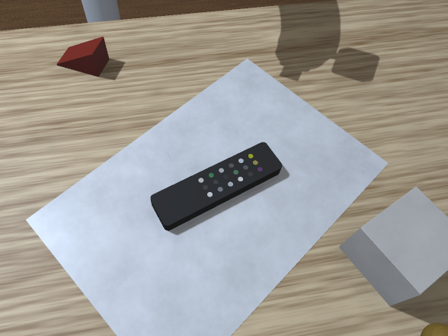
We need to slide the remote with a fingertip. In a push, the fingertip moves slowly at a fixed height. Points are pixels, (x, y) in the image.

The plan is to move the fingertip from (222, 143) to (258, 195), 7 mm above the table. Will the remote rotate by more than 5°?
Yes
